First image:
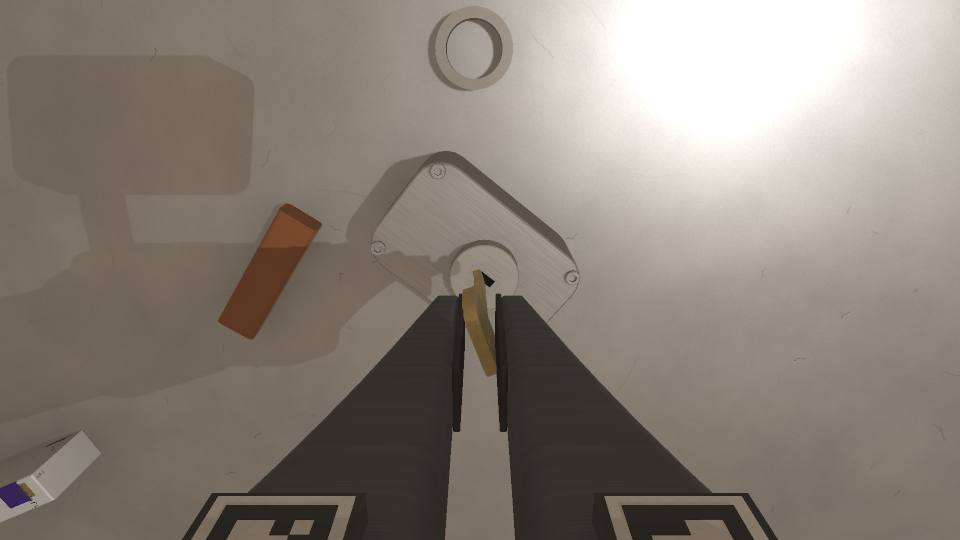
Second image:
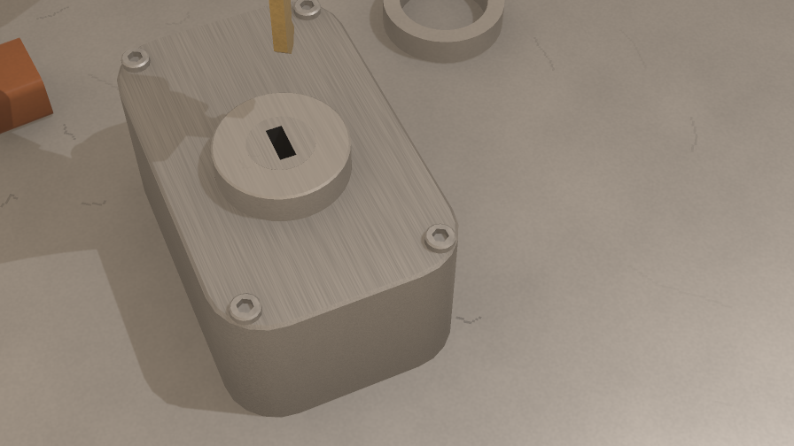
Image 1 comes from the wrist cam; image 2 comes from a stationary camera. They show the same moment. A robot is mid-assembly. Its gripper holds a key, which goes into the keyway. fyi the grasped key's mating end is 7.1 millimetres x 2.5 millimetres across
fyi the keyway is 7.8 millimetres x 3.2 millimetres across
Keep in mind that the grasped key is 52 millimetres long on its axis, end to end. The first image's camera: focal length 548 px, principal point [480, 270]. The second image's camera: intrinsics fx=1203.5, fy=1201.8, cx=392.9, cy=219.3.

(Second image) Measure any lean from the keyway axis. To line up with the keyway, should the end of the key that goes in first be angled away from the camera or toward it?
toward
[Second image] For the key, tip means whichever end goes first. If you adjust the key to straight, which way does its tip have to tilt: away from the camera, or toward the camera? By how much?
Toward the camera, 2.1 degrees
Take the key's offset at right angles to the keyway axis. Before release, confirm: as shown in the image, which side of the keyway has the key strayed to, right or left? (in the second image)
Right
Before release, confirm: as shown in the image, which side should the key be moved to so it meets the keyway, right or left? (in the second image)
Left
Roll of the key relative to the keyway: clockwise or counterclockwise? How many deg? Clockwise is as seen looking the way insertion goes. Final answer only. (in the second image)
31.8° clockwise
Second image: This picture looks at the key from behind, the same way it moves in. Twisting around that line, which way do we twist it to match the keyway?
Counterclockwise.
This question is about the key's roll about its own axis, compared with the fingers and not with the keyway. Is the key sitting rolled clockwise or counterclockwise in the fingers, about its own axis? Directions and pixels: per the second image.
counterclockwise
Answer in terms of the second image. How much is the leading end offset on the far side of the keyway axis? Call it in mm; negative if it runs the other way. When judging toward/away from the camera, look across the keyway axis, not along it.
+7.7
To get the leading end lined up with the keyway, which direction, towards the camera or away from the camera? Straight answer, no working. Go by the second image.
towards
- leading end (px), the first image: [478, 274]
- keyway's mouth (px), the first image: [484, 278]
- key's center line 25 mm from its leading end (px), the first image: [479, 304]
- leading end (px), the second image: [285, 48]
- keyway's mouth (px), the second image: [280, 142]
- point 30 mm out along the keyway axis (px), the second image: [268, 26]
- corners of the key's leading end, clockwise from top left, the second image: [279, 43], [293, 45], [291, 53], [277, 52]
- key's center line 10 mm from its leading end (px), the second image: [282, 9]
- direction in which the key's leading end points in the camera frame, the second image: [-0.01, 0.57, 0.82]
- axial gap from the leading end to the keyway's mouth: 16.7 mm
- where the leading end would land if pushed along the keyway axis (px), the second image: [291, 110]
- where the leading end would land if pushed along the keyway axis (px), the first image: [478, 258]
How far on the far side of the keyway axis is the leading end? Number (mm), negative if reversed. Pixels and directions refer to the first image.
-7.8
